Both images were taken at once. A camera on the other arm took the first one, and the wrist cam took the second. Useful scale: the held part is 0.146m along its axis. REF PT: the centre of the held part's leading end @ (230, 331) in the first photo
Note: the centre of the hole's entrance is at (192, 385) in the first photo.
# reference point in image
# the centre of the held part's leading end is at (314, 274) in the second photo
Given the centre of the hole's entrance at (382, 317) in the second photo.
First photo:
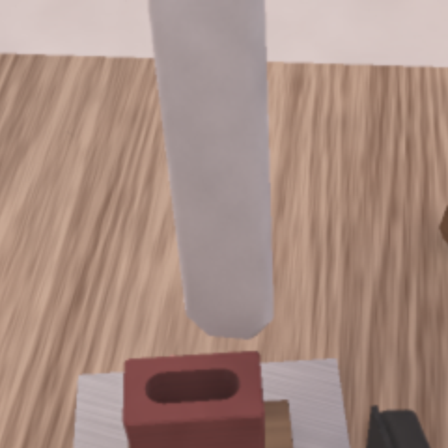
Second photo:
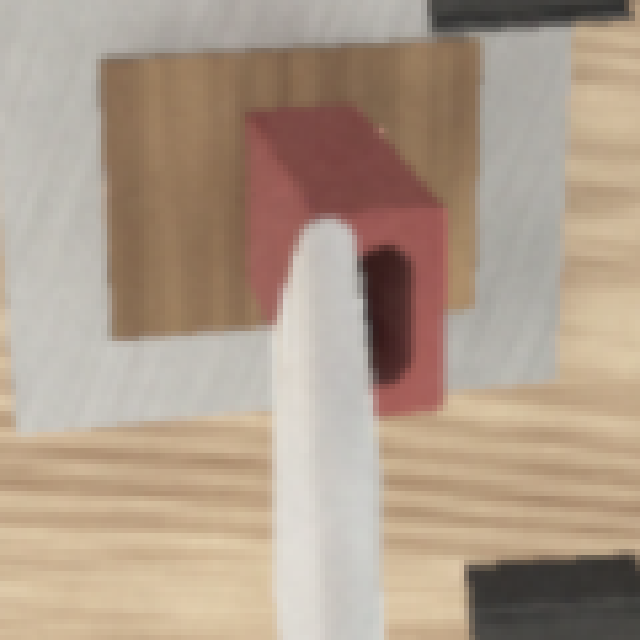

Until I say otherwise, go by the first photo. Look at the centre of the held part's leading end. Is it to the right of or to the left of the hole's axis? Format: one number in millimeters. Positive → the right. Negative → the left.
+7.7
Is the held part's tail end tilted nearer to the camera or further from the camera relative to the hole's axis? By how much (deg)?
Further, 11°
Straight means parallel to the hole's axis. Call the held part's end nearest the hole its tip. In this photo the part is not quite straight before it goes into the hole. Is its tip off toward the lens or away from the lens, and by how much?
Toward the lens, 11°
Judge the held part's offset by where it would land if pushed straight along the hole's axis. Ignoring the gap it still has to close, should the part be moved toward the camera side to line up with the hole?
Yes
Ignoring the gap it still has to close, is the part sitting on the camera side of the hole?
No
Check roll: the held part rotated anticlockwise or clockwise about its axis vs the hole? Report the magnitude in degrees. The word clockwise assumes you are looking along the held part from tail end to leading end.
Clockwise, 15°
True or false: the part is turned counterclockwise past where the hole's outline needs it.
False
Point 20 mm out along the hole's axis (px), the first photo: (181, 308)
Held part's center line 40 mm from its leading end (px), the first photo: (213, 106)
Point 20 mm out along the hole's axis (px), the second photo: (432, 394)
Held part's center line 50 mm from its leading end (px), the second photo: (326, 508)
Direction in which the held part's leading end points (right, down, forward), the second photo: [-0.04, -0.35, 0.94]
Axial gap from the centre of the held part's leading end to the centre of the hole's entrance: 3.9 mm
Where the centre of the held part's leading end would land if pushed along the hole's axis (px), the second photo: (306, 261)
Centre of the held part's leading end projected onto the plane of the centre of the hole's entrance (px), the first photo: (231, 345)
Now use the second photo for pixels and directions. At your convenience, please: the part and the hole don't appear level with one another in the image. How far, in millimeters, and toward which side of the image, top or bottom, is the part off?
Toward the top, 7.4 mm
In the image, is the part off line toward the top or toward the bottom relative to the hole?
Toward the top
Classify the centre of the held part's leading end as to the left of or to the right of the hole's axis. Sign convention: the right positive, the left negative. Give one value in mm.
-8.4
